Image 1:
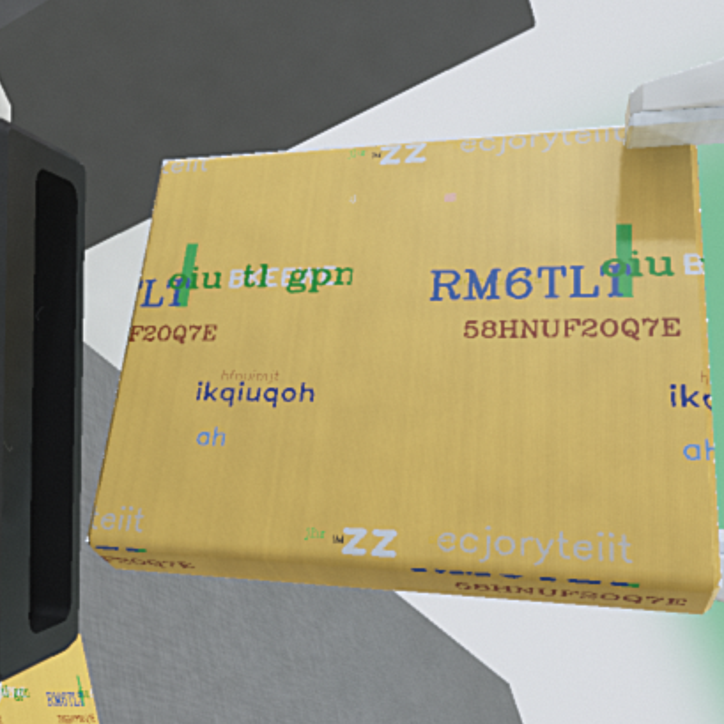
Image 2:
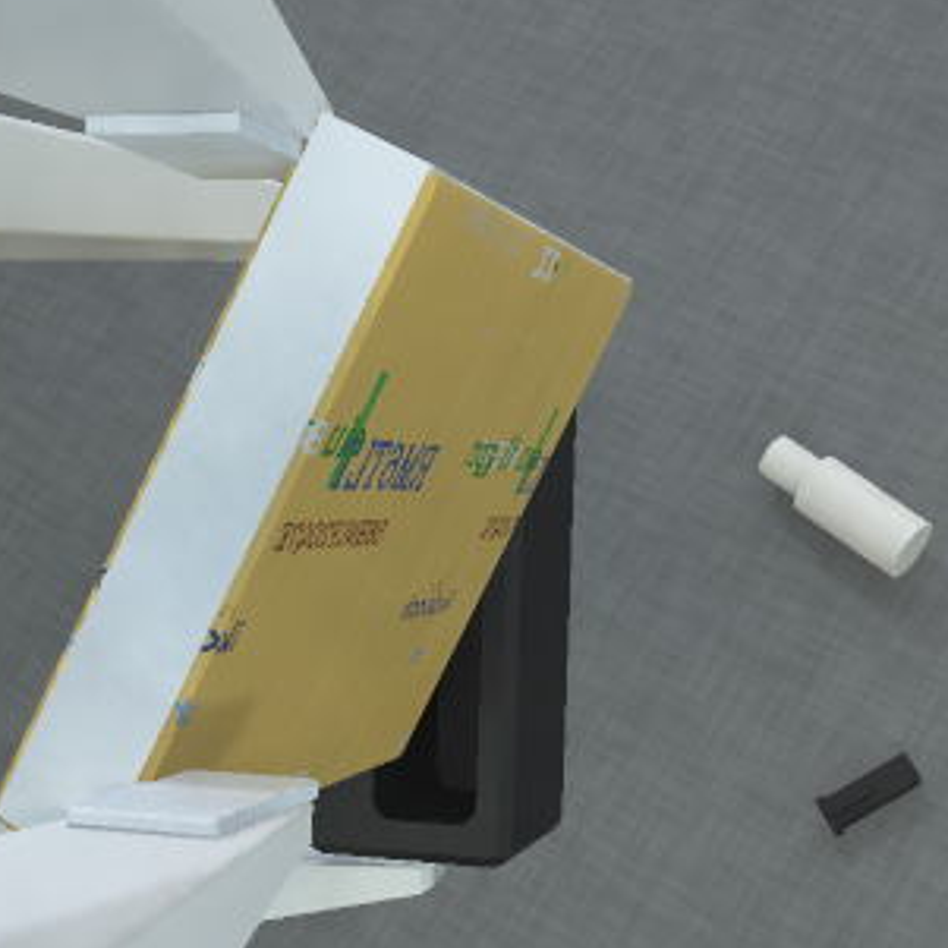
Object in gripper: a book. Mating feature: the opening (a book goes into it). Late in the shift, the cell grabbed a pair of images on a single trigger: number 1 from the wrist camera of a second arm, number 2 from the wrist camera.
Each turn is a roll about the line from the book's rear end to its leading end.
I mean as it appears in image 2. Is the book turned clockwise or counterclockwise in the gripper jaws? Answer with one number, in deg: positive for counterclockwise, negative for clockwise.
-25

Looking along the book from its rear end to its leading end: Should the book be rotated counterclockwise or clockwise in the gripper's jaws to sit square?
counterclockwise
